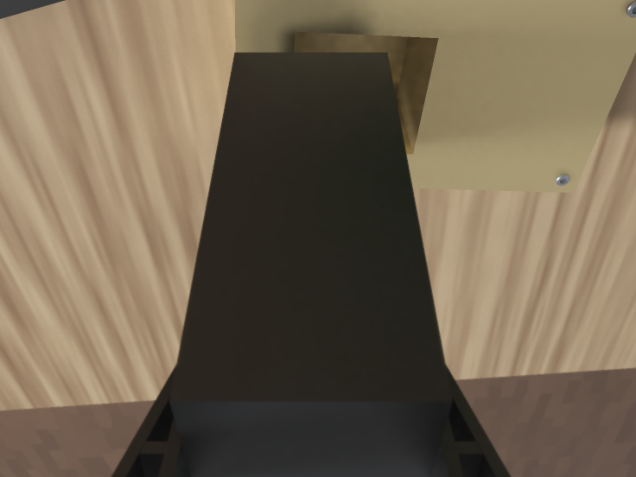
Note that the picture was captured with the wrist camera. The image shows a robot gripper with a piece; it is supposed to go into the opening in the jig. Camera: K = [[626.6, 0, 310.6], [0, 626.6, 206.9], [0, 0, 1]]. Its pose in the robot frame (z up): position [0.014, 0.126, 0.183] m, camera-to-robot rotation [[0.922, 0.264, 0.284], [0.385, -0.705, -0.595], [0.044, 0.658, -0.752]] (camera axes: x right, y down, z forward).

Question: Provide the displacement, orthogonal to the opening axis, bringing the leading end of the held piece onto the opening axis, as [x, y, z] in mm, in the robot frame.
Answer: [12.8, 4.2, 0.0]
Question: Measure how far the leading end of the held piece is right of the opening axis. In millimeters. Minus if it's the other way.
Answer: -13.1
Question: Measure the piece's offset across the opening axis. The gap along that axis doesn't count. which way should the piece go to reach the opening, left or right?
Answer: right
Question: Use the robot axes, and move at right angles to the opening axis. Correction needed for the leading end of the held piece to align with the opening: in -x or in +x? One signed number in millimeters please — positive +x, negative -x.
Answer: 12.8
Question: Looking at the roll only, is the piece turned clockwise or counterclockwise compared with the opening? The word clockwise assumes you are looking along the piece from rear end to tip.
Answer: counterclockwise
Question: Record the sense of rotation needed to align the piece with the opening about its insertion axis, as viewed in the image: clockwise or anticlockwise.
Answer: clockwise
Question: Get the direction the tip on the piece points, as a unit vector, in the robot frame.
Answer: [0.03, 0.03, -1.00]
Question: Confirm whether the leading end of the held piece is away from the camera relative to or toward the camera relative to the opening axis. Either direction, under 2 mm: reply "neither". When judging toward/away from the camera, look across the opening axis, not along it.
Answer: toward
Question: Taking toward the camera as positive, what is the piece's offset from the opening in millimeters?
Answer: 3.0 mm
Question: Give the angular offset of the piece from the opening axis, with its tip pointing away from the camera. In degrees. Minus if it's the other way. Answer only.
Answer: 0
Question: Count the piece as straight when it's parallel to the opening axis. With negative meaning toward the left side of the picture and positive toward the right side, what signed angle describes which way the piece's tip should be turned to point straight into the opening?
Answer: -3°
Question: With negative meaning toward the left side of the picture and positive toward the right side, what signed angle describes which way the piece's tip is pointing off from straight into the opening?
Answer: +3°
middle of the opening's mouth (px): (358, 97)
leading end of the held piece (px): (311, 116)
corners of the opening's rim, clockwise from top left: (295, 31), (438, 38), (413, 154), (288, 150)
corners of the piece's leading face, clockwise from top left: (234, 52), (387, 52), (376, 171), (245, 171)
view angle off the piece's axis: 34 degrees
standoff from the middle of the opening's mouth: 10.3 mm
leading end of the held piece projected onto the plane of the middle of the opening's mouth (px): (309, 95)
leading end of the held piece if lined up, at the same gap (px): (362, 118)
